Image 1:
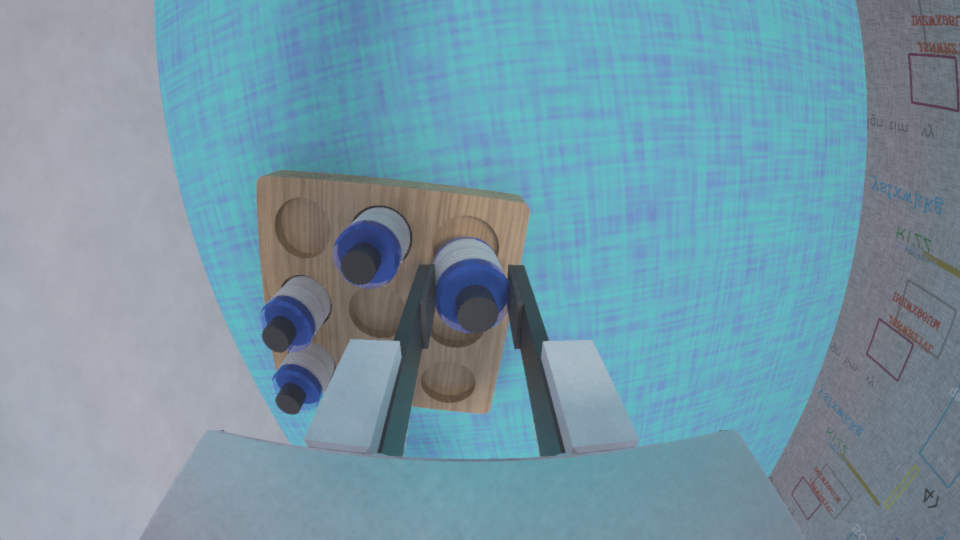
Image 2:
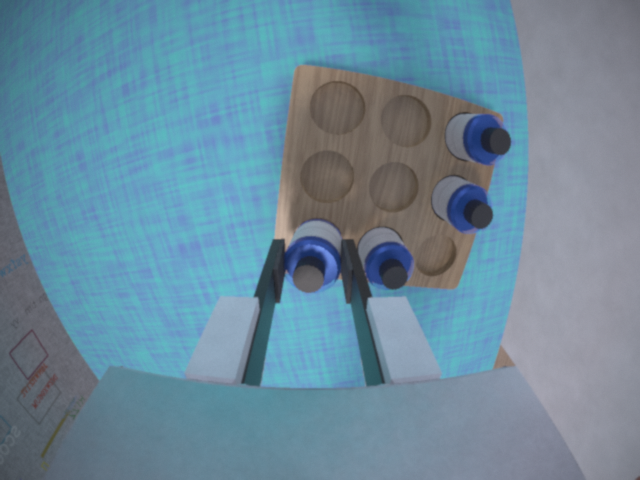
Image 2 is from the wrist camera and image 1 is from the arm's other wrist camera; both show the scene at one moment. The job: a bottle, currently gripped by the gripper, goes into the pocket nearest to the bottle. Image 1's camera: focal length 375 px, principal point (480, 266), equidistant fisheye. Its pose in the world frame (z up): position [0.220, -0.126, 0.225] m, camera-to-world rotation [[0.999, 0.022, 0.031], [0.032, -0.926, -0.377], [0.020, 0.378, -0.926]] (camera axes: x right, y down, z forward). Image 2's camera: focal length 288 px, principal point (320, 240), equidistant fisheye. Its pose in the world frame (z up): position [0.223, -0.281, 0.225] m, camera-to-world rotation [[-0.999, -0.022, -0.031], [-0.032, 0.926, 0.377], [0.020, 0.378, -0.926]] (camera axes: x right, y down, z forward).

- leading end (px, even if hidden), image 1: (465, 265)
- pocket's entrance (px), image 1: (465, 248)
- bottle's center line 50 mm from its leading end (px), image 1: (476, 310)
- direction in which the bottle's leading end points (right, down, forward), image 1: [-0.14, -0.38, 0.92]
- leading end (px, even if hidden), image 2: (318, 241)
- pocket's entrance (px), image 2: (317, 241)
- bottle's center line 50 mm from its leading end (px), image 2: (308, 275)
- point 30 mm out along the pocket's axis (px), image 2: (318, 259)
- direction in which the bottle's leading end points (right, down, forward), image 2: [0.09, -0.37, 0.92]
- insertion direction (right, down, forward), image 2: [-0.02, -0.38, 0.93]
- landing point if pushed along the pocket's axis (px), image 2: (317, 234)
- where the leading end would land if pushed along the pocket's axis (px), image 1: (465, 257)

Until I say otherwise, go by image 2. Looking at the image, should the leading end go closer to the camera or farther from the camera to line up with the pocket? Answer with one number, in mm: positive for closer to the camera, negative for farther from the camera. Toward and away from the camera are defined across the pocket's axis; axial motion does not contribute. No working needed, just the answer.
-5.6

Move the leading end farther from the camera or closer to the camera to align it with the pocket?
farther

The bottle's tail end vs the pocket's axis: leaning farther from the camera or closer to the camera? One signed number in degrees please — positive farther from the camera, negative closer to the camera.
-1

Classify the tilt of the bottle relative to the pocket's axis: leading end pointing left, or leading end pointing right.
right

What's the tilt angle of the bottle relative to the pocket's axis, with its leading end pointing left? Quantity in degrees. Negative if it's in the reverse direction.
-7
